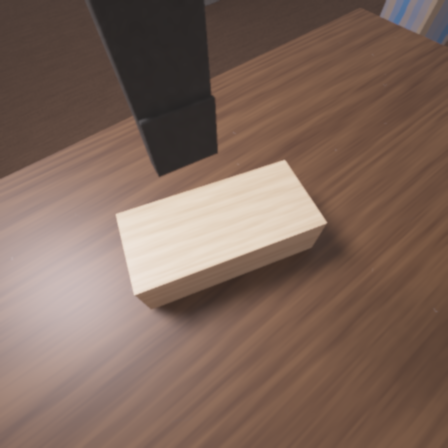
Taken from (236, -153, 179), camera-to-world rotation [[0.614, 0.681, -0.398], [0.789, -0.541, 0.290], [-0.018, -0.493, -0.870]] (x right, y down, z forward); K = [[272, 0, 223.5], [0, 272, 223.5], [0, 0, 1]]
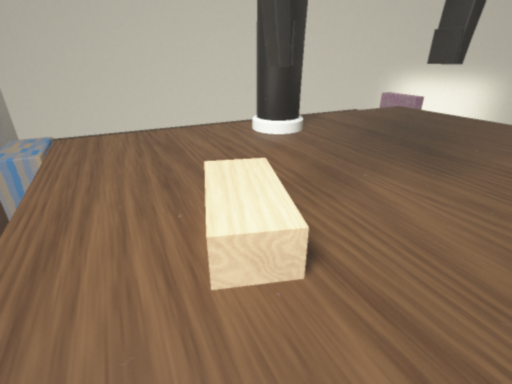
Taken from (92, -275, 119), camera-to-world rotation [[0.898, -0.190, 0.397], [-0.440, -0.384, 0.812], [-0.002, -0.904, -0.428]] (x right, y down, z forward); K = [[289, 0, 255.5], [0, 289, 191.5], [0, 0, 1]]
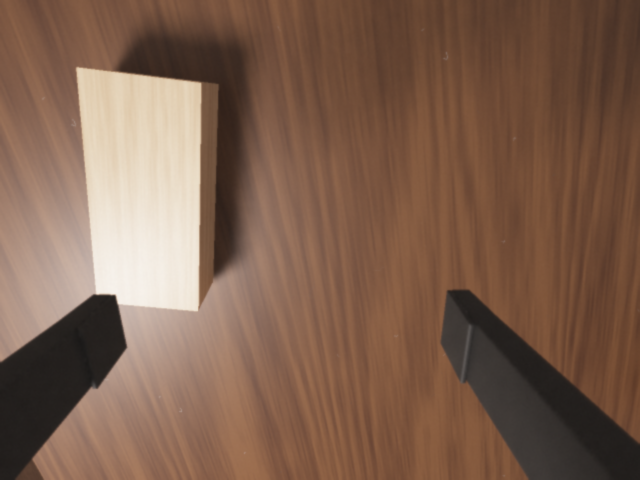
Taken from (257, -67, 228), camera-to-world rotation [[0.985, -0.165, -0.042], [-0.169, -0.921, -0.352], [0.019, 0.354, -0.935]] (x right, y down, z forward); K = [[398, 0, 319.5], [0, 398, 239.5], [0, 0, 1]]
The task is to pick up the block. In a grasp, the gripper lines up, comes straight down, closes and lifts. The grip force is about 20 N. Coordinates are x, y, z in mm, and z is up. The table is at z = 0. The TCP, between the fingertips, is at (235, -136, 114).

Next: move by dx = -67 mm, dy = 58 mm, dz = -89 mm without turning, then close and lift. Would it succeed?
Yes
